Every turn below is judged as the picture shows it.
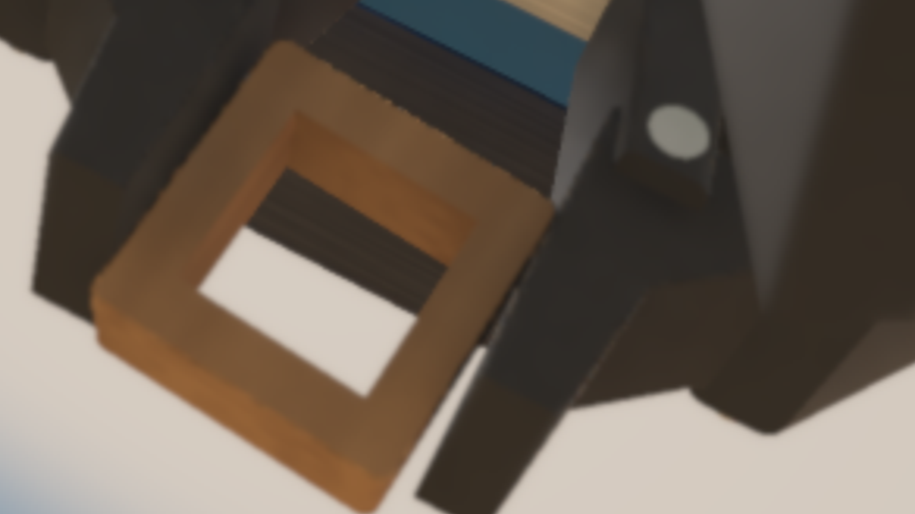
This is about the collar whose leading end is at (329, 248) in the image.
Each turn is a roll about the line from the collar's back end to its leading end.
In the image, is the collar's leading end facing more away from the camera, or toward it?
Toward
